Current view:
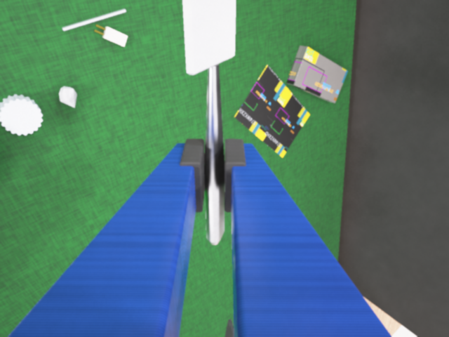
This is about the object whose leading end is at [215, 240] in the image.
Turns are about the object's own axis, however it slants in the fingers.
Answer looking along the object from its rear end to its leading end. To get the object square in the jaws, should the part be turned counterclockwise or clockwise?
counterclockwise
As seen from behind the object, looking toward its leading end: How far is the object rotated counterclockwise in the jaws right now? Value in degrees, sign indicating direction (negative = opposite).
-24
